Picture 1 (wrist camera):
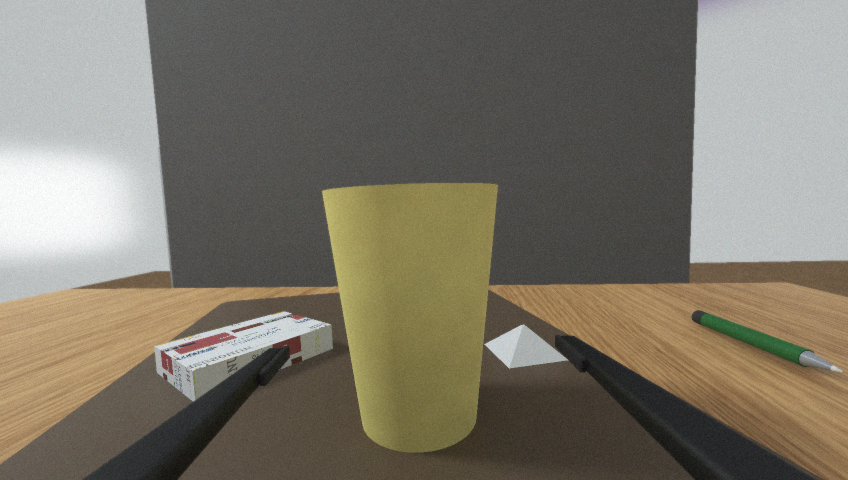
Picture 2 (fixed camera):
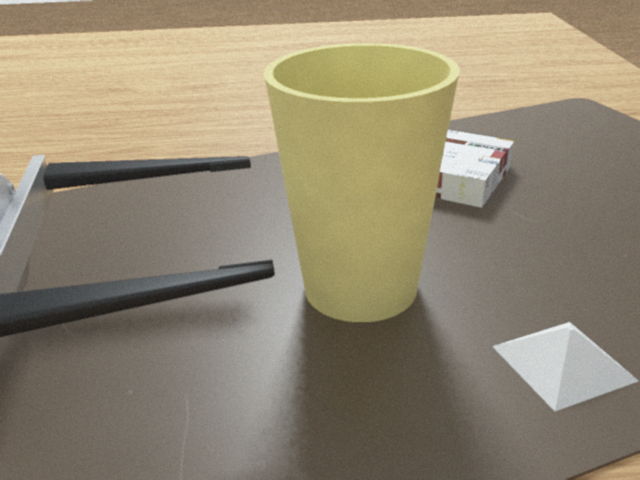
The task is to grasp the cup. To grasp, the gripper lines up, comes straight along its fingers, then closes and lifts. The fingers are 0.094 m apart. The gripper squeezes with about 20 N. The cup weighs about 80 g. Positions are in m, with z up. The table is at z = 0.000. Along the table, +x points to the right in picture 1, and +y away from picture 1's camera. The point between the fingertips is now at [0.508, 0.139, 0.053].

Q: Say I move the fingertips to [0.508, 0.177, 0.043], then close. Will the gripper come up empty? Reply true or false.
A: false
